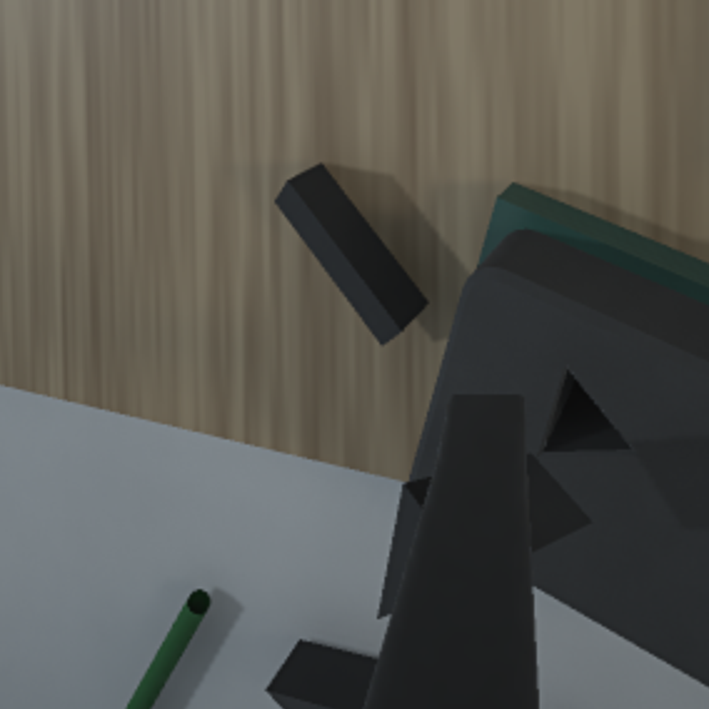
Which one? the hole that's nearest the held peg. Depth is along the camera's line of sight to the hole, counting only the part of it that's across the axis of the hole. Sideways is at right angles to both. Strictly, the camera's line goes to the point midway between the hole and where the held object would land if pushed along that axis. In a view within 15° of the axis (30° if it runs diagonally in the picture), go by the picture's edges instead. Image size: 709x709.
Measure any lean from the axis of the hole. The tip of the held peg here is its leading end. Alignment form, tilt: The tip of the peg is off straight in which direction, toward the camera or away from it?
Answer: The tip is off straight by 23° away from the camera.

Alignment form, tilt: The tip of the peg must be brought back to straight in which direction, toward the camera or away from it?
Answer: The tip must be brought back 23° toward the camera.

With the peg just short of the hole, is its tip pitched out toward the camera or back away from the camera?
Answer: Back away from the camera

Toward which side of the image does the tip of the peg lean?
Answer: Right

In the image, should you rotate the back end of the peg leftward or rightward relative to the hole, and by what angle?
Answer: Rightward, 16°

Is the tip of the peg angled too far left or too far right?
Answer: Too far right

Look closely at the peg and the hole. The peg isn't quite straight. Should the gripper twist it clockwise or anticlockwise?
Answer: clockwise

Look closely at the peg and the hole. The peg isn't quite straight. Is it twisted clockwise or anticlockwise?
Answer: anticlockwise

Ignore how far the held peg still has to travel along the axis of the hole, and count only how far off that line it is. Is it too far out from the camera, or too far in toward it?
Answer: Too far out from the camera, 6.8 mm.

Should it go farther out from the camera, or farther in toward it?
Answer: Farther in toward the camera, 6.8 mm.
